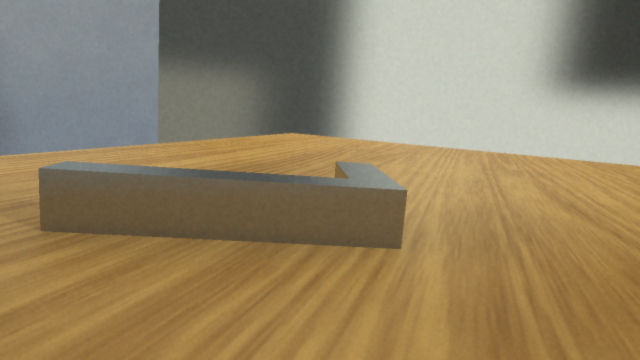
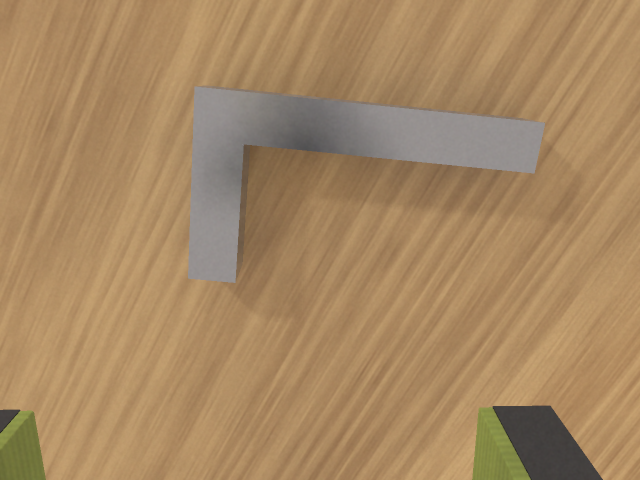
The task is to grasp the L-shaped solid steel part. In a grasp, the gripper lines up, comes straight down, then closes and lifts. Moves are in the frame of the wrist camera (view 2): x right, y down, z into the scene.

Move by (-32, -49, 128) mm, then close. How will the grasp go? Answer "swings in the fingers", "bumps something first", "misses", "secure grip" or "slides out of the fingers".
secure grip
